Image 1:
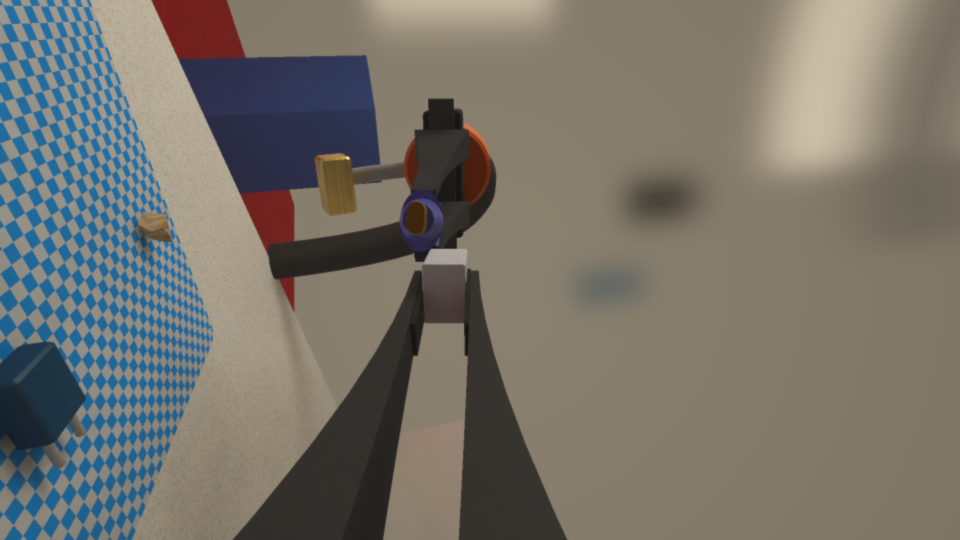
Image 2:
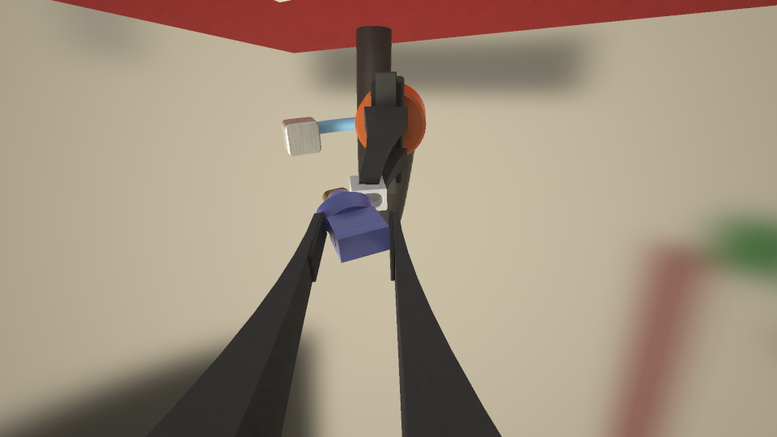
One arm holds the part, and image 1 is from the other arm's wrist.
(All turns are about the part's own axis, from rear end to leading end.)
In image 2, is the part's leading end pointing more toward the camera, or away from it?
away
